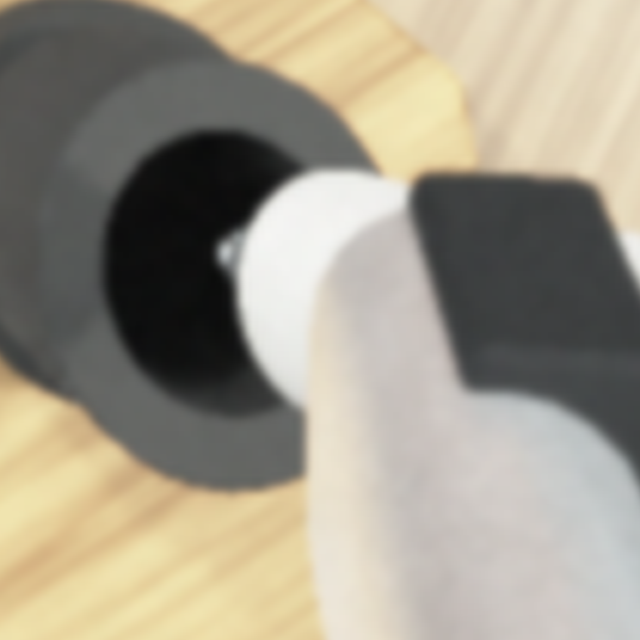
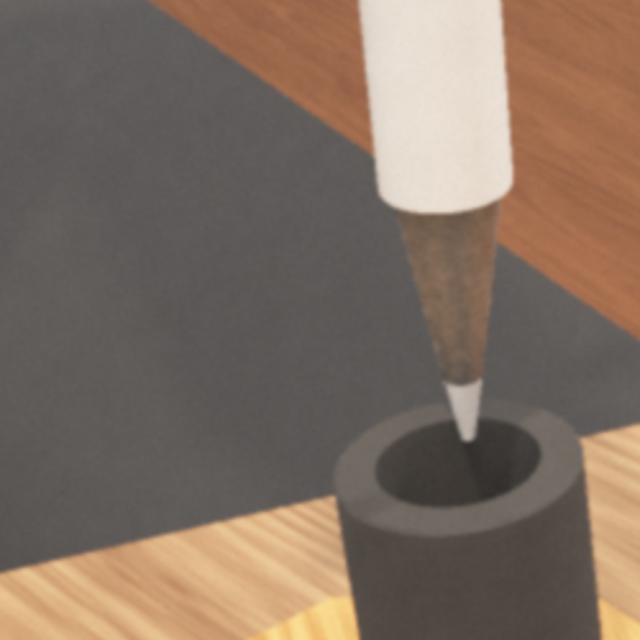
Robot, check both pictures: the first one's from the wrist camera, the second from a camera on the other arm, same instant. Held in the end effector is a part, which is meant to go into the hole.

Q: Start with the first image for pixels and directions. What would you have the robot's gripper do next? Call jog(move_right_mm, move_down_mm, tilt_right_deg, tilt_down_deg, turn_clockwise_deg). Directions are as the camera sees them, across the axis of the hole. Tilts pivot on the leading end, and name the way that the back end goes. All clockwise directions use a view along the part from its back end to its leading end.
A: jog(0.2, 1.5, -1, 2, 0)
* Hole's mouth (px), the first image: (225, 270)
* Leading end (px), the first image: (231, 253)
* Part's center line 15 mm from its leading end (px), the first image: (282, 272)
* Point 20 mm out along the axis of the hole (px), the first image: (291, 312)
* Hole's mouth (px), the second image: (457, 461)
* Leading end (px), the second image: (468, 436)
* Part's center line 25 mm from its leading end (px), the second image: (450, 236)
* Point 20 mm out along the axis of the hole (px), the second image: (437, 303)
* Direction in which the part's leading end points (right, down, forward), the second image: [0.04, 0.89, 0.45]
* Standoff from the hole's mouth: 3.1 mm
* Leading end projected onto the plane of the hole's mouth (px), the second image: (471, 460)
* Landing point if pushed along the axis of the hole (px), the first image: (221, 247)
